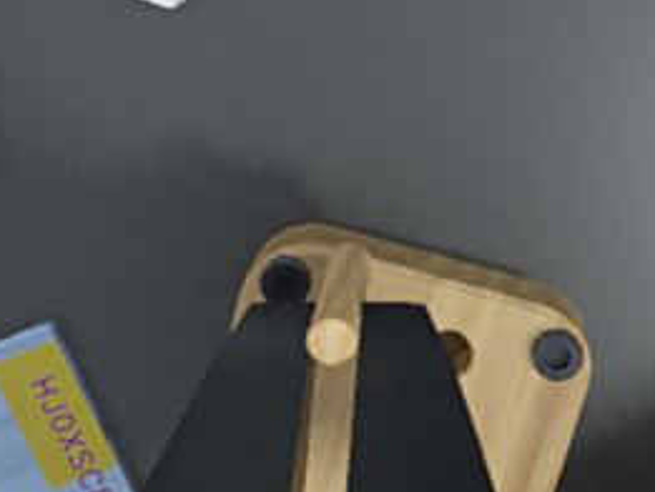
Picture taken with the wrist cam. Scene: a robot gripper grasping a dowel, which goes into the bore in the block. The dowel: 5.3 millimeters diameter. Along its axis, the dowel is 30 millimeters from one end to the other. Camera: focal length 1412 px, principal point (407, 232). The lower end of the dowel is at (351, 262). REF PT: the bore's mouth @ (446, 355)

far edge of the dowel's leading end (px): (349, 282)
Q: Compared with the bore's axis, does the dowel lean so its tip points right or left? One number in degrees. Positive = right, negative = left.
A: 0
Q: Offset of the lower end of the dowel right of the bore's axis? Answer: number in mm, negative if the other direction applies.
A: -14
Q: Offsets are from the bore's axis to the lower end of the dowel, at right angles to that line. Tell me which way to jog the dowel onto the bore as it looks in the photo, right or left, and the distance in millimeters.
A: Right, 14 millimeters
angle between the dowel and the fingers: 28 degrees
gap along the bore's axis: 2 mm
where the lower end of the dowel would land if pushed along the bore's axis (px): (352, 257)
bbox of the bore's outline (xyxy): [421, 330, 472, 379]
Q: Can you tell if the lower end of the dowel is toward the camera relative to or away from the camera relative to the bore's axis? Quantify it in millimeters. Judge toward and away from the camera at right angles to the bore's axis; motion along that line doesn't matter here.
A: toward, 12 mm
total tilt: 0 degrees
